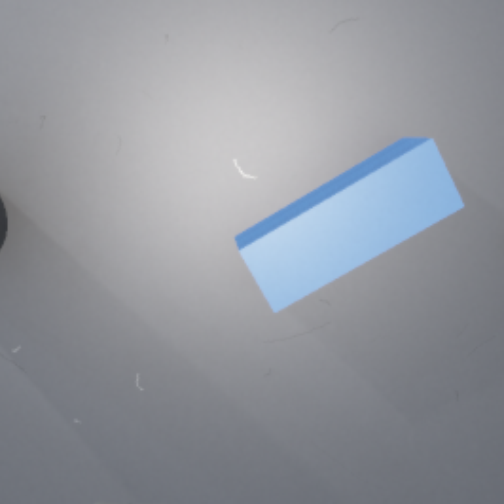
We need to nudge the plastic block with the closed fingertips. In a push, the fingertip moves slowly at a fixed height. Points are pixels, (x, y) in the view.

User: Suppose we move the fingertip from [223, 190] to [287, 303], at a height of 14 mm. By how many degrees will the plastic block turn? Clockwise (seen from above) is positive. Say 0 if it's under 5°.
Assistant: -46
